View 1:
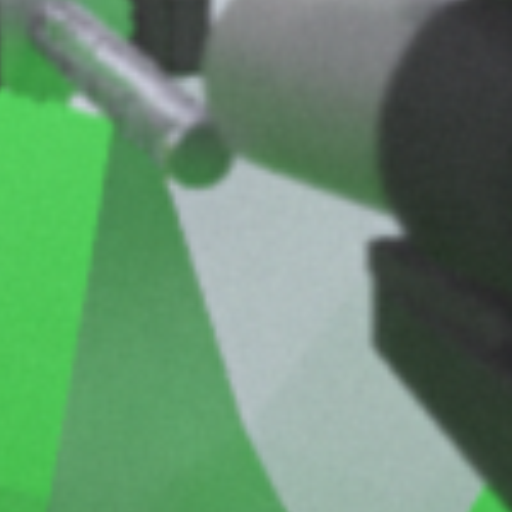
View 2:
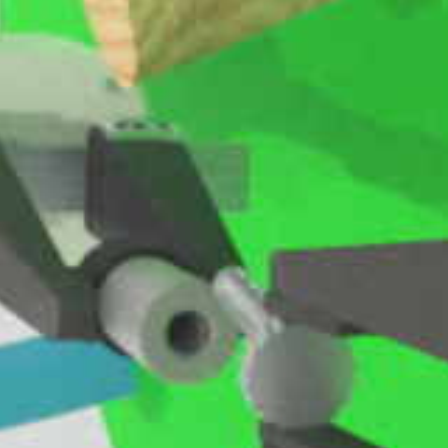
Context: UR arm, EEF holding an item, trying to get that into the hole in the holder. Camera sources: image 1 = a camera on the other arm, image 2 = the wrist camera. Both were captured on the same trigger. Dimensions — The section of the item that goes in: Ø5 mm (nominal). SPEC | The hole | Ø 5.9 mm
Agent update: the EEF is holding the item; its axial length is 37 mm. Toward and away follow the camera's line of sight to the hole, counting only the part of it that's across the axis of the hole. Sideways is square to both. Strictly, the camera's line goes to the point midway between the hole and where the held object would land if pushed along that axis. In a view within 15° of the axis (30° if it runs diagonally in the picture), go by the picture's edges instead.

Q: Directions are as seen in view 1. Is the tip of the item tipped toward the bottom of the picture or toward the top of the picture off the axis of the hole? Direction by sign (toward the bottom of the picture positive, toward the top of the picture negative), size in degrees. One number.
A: 8

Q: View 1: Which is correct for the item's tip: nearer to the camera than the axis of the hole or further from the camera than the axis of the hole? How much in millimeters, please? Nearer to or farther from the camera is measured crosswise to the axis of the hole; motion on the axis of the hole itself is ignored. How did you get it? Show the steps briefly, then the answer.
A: View 1: tip at (202, 155), hole at (295, 66)
View 2: tip at (232, 284), hole at (190, 333)
Let g be the gap along the axis, d the offset away from view 1's camera, and s the offset downward in view 1
s ≈ 7.2 mm
In view 1 it looks 4.0 mm out along the axis: 0.49 g - 0.87 d + 0.04 s = 4.0
In view 2 it looks 1.2 mm out along the axis: 0.33 g + 0.76 d + 0.56 s = 1.2
Solving: g = 0.5 mm, d = -4.0 mm
=> 4.0 mm nearer

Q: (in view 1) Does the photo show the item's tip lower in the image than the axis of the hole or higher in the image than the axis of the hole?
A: lower

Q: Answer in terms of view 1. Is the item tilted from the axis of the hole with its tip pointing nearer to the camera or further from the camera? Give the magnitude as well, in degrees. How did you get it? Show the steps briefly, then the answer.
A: Tip at (202, 155)
30 mm back along its center line: (70, 40)
If it were straight, that would be at (25, 85)
The difference has a component of 25.5 px further from the camera
At about 12.36 px/mm, that's 25.5 / 12.36 = 2.1 mm
Its back end leans asin(2.1 / 30) = 4° that way, so its tip points nearer to the camera
=> 4° nearer
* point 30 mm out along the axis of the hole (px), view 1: (106, 10)
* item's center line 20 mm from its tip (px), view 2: (266, 329)
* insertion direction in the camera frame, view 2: [-0.07, 0.00, 1.00]
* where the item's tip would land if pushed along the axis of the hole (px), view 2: (231, 283)
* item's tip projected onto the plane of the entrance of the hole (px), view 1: (205, 156)
